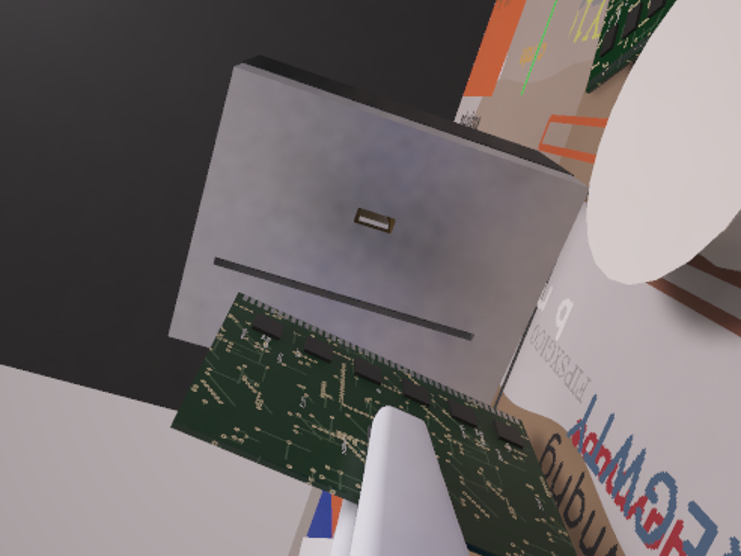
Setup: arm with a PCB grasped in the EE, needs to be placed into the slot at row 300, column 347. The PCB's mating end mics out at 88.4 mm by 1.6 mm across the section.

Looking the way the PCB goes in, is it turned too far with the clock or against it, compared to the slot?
With it

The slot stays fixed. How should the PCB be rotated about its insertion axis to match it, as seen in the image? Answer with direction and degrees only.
counterclockwise 8 degrees

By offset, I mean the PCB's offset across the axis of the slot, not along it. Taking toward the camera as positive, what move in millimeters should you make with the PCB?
3.1 mm

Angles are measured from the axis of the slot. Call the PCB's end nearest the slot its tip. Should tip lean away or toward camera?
toward

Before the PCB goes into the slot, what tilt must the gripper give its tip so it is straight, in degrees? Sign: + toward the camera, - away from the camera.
+2°

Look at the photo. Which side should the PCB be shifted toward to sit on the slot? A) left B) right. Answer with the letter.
A

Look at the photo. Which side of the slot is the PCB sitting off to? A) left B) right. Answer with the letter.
B

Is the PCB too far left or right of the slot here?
right
